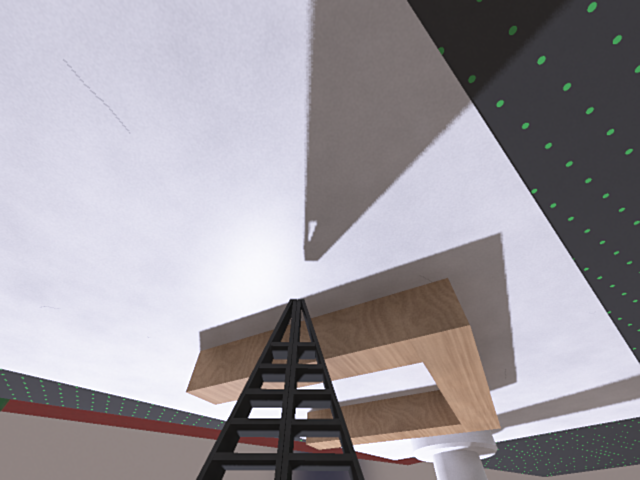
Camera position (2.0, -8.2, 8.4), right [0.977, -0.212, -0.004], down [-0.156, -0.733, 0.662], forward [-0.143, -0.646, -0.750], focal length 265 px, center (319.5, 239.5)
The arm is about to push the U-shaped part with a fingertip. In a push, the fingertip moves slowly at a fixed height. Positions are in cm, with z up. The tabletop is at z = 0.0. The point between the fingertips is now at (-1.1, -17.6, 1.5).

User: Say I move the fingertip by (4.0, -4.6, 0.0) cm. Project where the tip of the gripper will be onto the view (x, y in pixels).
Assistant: (393, 344)

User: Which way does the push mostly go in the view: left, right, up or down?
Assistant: right

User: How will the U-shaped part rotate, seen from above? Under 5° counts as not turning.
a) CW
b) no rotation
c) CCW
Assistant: a

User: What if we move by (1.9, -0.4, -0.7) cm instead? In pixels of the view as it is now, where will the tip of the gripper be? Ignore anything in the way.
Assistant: (339, 290)

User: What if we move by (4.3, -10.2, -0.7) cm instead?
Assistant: (397, 372)

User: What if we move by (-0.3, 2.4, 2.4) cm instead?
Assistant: (263, 325)

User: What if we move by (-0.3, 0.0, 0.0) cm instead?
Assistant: (290, 305)
